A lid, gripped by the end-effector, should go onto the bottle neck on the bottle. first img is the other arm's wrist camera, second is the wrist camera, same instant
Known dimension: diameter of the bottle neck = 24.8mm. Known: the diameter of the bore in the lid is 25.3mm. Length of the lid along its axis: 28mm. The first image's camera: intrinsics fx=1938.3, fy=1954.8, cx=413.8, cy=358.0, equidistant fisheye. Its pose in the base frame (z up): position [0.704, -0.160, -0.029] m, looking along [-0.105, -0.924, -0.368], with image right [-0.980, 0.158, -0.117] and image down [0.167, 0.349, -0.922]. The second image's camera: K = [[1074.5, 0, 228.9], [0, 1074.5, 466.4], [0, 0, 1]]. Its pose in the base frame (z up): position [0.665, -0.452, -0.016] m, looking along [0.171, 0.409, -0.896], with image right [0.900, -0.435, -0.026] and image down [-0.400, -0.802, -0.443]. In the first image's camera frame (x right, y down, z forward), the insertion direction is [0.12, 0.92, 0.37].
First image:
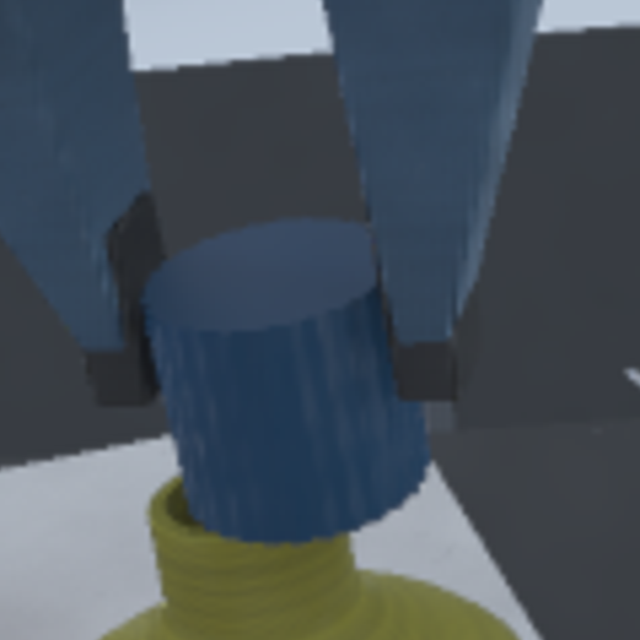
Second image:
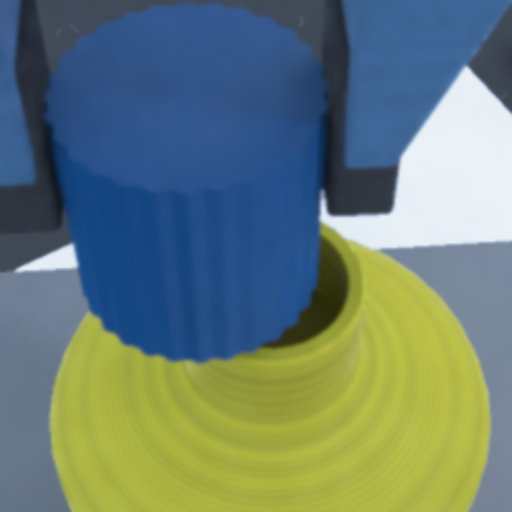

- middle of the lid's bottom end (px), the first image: [308, 477]
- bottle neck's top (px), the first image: [244, 492]
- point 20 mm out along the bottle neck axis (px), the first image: [218, 342]
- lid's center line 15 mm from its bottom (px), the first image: [287, 368]
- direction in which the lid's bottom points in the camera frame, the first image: [0.14, 0.88, 0.45]
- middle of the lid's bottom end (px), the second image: [199, 268]
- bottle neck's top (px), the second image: [270, 282]
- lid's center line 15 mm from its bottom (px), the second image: [192, 180]
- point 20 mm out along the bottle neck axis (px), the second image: [272, 176]
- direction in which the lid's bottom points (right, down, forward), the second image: [0.03, 0.52, 0.85]
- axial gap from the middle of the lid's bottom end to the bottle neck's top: 2.5 mm
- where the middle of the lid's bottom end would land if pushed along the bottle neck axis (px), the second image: [200, 280]
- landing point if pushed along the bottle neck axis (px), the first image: [311, 496]

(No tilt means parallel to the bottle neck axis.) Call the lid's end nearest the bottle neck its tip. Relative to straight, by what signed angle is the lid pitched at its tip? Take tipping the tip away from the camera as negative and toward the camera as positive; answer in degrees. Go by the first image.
-5°

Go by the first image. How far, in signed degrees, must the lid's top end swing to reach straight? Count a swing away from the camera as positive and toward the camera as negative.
+5°

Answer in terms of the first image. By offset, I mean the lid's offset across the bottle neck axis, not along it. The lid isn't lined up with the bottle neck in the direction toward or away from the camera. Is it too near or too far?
Too near

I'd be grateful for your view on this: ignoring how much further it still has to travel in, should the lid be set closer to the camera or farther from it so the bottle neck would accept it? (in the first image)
farther

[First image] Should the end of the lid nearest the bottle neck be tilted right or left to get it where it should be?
left
